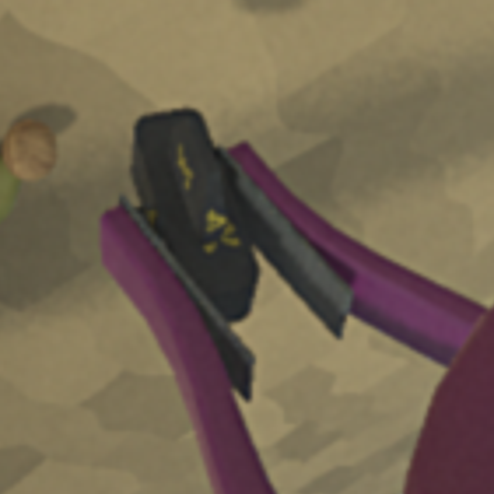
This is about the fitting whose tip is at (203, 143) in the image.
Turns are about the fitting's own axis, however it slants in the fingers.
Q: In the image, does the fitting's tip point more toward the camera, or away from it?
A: Toward
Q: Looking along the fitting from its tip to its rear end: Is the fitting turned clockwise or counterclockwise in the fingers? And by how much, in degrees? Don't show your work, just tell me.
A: Clockwise, 17°
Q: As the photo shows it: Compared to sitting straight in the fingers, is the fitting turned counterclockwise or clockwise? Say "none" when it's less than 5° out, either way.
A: Clockwise
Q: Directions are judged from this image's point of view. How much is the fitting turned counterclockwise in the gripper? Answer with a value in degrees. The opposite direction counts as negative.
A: -17
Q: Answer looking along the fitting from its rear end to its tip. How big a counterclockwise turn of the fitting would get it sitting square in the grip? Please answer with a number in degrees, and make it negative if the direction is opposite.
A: -17
